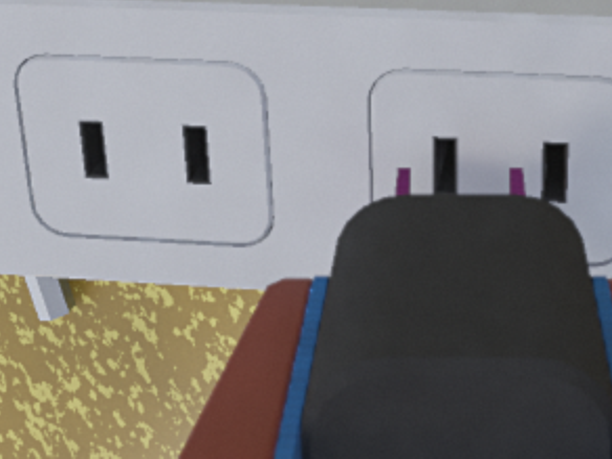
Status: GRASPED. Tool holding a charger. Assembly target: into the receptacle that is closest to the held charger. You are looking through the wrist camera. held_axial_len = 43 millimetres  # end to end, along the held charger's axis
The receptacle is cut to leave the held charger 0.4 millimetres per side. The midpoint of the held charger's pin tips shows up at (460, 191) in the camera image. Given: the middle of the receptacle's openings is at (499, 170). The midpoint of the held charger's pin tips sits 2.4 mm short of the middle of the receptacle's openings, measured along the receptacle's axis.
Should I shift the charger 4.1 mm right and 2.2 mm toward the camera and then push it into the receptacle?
No. Tilt the charger's back end 6° left, pivoting on its tip. Then make that move, and guide it straight in.
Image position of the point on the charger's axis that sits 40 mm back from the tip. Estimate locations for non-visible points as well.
(460, 444)
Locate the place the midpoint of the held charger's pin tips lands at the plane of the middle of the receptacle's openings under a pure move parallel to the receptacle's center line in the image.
(462, 180)
